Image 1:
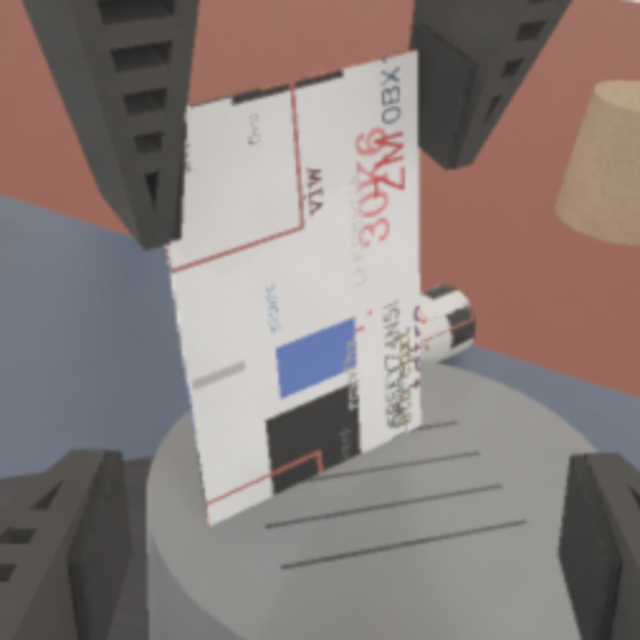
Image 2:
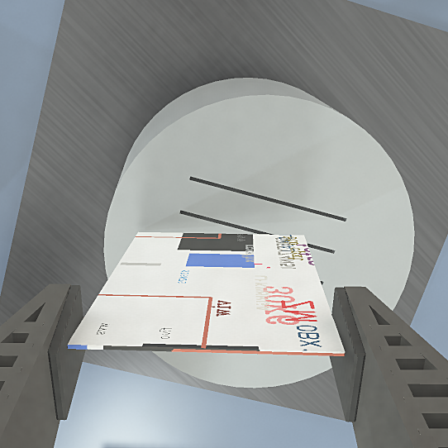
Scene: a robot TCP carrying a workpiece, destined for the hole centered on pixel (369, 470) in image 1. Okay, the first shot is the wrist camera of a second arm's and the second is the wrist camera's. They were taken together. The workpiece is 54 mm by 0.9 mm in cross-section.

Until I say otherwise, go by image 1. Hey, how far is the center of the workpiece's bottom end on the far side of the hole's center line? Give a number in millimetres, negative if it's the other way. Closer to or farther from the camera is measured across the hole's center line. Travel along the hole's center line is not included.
-7
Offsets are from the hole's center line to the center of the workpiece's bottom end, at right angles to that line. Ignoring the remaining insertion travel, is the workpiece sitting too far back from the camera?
No.
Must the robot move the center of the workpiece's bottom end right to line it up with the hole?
Yes
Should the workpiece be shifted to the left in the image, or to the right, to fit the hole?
It should be shifted to the right.
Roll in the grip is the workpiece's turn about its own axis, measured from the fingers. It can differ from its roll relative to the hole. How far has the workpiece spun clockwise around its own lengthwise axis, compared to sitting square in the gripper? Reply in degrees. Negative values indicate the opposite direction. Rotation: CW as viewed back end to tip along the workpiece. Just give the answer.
0
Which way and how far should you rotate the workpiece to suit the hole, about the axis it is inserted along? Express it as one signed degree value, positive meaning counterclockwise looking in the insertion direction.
-16°
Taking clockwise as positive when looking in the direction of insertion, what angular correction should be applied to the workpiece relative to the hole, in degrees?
16°
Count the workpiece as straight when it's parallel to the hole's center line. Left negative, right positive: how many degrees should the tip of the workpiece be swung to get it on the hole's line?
-7°
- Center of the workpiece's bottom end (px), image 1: (320, 472)
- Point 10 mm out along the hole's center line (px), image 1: (373, 434)
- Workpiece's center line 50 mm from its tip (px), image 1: (305, 266)
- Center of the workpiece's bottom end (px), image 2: (220, 234)
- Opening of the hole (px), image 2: (258, 232)
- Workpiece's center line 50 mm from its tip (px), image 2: (213, 287)
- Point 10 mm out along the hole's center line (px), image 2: (262, 242)
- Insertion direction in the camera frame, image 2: [-0.05, -0.28, 0.96]
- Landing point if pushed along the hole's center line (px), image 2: (219, 230)
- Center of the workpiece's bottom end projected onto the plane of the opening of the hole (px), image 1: (319, 487)
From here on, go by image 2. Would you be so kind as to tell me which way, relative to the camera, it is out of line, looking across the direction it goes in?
Toward the camera
